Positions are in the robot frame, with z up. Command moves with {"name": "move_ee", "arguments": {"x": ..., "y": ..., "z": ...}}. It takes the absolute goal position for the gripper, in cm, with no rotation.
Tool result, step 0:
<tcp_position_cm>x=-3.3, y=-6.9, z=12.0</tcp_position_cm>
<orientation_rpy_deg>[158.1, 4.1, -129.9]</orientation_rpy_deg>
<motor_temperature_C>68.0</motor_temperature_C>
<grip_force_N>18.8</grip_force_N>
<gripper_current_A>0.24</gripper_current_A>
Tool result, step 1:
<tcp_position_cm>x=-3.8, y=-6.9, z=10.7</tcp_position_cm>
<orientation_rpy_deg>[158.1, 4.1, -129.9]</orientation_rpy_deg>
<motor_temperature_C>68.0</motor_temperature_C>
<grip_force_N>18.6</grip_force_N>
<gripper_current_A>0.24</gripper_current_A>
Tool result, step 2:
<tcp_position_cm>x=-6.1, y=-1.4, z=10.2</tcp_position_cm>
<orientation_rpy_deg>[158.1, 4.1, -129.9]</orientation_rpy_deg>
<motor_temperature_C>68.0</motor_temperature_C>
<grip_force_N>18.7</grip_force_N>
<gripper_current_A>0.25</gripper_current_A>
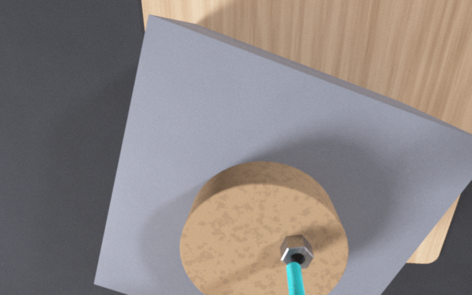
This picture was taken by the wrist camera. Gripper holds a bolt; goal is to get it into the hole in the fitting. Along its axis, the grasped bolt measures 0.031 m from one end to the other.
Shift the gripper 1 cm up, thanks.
{"name": "move_ee", "arguments": {"x": -6.1, "y": -1.4, "z": 11.2}}
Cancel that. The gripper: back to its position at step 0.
{"name": "move_ee", "arguments": {"x": -3.3, "y": -6.9, "z": 12.0}}
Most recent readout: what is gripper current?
0.25 A
